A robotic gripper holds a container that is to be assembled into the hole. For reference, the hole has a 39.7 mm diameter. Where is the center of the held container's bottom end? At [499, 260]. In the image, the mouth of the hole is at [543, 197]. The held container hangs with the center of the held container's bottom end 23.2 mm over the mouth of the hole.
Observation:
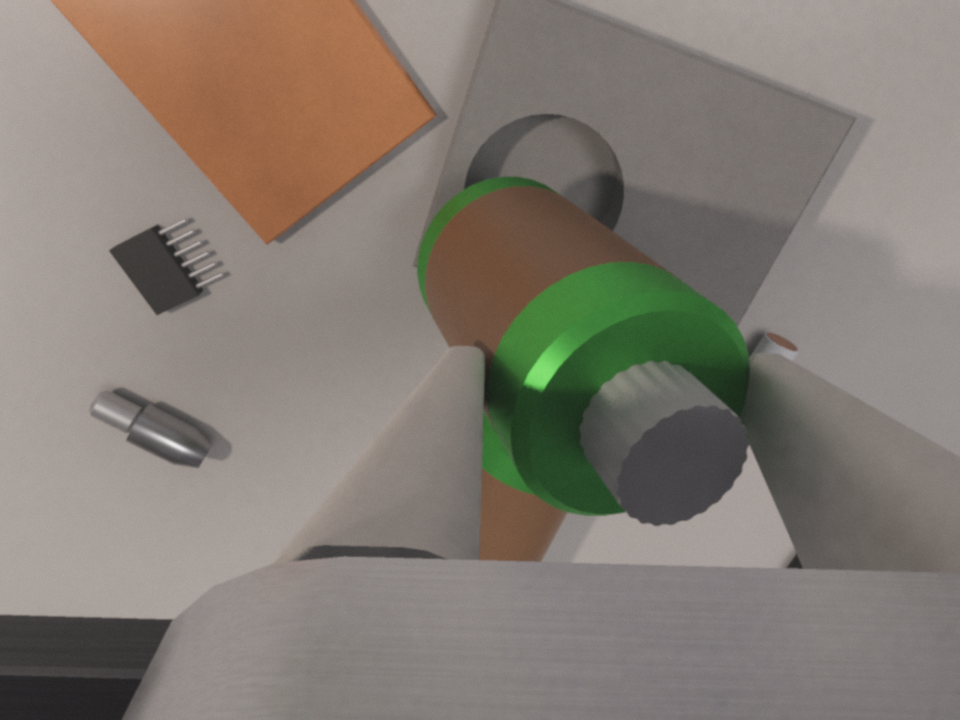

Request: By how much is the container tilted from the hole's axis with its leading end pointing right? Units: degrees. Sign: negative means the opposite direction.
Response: -17

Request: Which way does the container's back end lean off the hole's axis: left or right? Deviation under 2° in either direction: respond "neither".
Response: right
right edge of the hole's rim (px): [624, 187]

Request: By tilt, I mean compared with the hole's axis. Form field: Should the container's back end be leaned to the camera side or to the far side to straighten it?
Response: The back end should be leaned 3° to the camera side.
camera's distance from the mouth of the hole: 18.2 cm
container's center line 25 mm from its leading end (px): [538, 304]

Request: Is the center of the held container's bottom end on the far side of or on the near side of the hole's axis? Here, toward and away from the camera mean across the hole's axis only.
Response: far side

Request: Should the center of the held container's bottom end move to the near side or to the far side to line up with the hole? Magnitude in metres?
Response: 0.0066 m to the near side
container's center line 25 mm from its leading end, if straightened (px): [500, 305]
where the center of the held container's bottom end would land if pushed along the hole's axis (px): [499, 228]
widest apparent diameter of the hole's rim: 162 px
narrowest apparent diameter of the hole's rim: 156 px
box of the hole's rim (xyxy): [463, 114, 624, 272]

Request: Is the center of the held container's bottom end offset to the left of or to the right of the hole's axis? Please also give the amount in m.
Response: 0.0118 m left
